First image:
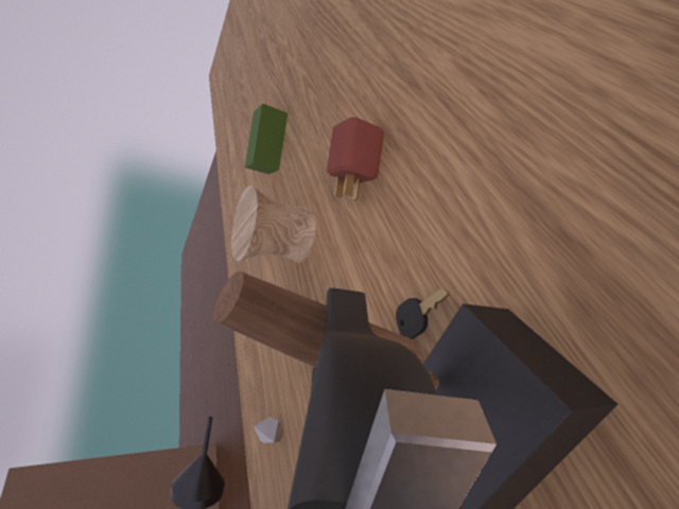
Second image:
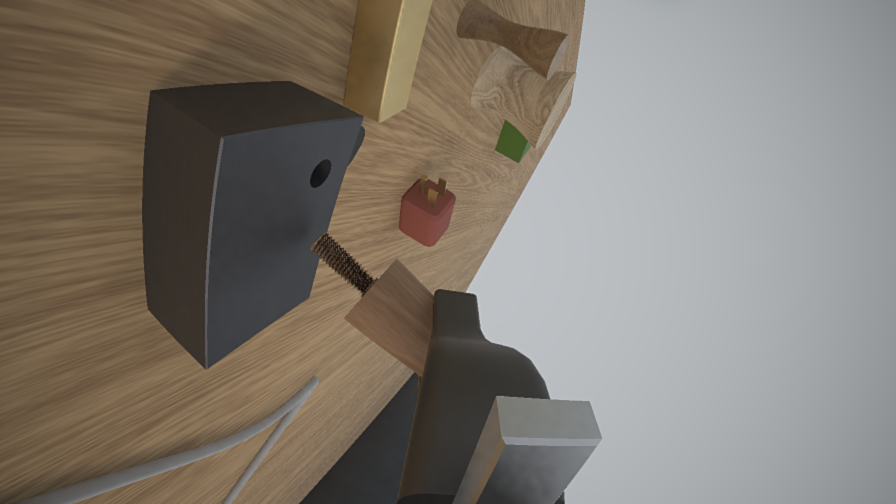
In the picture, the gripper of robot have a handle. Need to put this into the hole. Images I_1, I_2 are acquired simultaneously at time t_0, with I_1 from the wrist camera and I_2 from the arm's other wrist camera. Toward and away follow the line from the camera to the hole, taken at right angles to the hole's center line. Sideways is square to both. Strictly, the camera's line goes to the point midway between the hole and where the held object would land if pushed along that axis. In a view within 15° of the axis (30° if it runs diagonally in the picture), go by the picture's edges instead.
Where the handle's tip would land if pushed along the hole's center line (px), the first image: [437, 382]
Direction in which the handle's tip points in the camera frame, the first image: [0.73, 0.44, 0.52]
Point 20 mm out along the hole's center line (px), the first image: [381, 426]
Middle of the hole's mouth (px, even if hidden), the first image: [416, 422]
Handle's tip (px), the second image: [318, 240]

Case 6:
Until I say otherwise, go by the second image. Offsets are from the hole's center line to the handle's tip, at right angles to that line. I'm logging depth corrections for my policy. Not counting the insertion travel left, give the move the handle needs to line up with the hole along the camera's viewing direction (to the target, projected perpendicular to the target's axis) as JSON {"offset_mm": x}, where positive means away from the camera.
{"offset_mm": -14}
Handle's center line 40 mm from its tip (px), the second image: [412, 325]

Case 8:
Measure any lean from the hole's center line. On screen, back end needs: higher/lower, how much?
Higher, 10°
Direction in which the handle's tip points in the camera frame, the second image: [-0.74, -0.67, -0.08]
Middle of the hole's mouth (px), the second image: [320, 173]
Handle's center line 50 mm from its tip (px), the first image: [345, 346]
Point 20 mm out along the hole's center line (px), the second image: [376, 206]
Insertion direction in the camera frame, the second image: [-0.85, -0.51, 0.16]
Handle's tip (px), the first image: [431, 382]

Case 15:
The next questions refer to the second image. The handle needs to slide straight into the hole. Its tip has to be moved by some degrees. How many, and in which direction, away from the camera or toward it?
15 degrees, away from the camera.

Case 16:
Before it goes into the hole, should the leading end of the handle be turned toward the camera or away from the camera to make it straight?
away
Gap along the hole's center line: 4 mm
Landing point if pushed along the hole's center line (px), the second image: [309, 234]

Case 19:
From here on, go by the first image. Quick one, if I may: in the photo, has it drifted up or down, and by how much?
Up, 15 mm
